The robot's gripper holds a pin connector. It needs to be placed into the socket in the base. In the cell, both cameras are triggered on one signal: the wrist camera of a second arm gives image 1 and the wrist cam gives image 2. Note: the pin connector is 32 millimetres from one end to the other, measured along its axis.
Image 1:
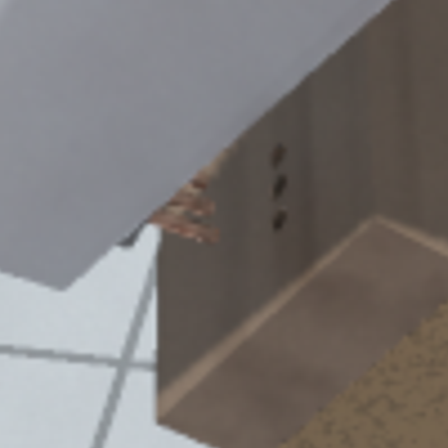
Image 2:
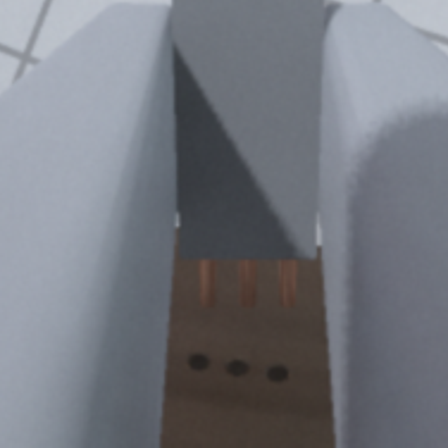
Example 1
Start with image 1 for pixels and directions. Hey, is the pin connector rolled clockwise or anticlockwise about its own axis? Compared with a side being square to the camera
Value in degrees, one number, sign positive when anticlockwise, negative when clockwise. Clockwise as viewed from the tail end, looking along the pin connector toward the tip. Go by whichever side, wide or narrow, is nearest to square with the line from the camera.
-33
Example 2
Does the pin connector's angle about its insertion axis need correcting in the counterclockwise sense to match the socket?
No.
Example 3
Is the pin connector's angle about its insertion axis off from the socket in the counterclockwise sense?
Yes.
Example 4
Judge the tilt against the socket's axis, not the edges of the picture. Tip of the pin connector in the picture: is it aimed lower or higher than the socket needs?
higher
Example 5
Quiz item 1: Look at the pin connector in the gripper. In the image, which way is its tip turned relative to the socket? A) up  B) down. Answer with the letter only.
A
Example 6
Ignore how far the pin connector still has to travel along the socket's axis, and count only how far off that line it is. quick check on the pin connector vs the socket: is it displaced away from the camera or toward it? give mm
away from the camera, 3 mm
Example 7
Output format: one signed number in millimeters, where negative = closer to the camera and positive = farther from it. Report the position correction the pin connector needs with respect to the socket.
-3
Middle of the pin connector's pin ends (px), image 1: (210, 209)
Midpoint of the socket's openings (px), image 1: (277, 187)
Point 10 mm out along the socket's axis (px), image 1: (174, 136)
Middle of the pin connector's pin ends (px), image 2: (247, 303)
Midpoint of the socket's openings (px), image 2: (237, 366)
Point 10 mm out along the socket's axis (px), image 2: (239, 288)
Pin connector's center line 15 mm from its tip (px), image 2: (247, 164)
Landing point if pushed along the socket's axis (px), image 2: (247, 325)
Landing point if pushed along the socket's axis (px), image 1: (240, 224)
